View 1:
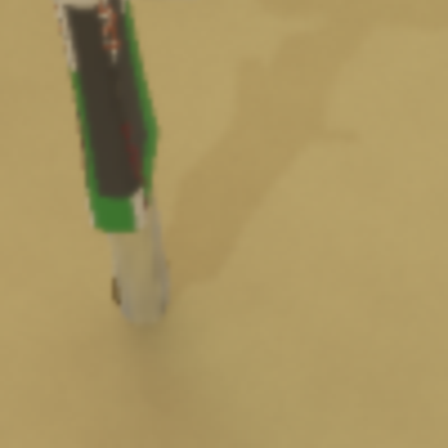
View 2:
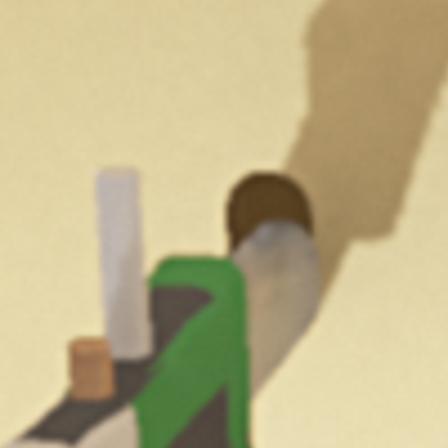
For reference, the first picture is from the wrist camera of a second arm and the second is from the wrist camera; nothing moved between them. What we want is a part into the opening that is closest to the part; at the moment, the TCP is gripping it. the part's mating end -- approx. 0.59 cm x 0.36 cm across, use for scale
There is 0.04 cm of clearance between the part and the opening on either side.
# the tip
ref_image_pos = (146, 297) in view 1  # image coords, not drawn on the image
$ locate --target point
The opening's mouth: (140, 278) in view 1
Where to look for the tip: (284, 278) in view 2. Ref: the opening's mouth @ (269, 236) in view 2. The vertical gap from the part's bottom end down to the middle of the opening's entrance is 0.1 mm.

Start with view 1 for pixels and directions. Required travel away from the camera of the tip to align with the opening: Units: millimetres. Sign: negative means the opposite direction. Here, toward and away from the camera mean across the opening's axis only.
+2.1
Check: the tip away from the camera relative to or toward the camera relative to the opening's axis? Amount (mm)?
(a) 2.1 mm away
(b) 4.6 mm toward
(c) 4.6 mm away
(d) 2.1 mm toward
d
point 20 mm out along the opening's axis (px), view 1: (109, 106)
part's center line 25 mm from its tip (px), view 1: (107, 78)
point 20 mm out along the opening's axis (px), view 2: (152, 367)
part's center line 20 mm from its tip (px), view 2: (170, 413)
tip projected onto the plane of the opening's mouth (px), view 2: (285, 277)
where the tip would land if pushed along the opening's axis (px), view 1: (146, 299)
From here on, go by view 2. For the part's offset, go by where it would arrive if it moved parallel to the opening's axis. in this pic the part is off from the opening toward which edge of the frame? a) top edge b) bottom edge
b
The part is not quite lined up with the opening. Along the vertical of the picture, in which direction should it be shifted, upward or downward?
Upward
